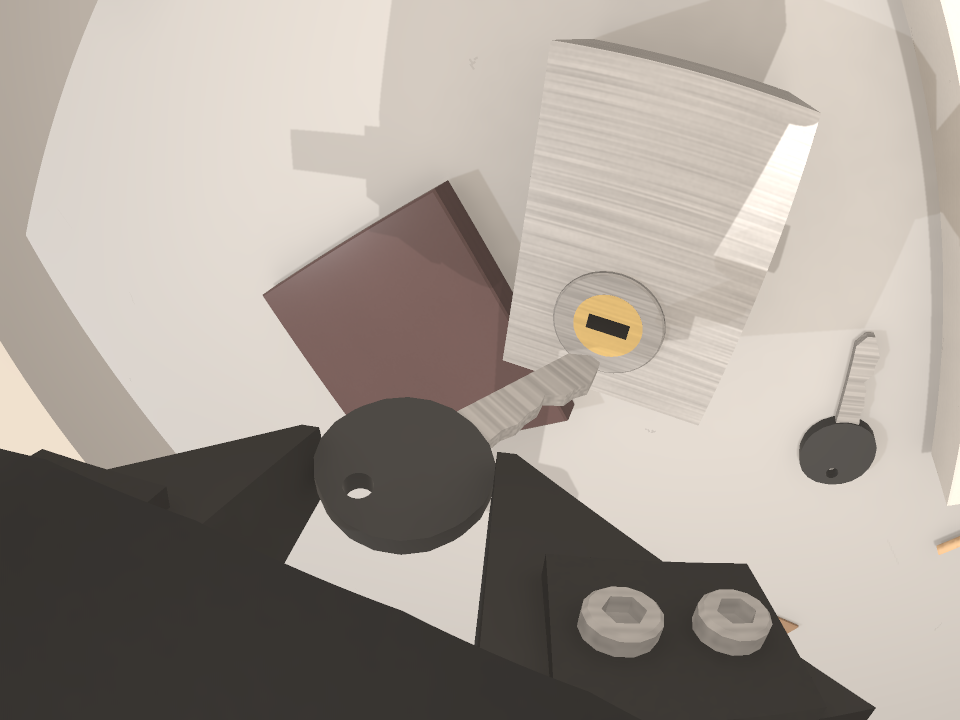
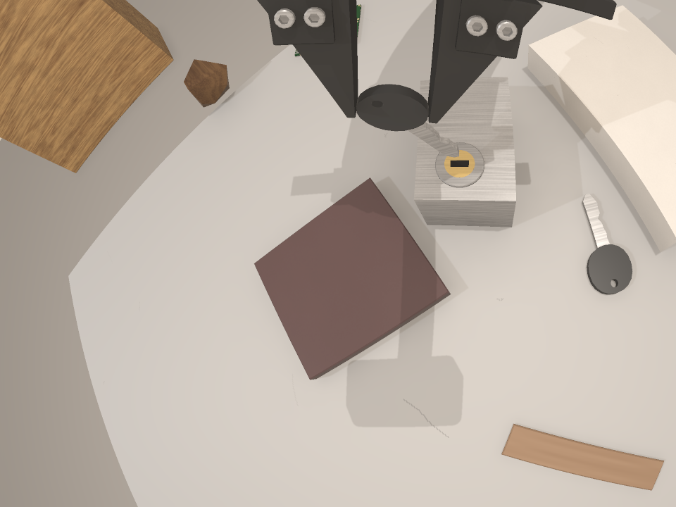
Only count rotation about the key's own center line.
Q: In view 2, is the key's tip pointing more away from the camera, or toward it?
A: Away

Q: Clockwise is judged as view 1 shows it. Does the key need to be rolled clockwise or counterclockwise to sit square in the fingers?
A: Counterclockwise

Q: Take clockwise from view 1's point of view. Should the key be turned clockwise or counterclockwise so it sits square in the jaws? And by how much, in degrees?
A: Counterclockwise, 3°
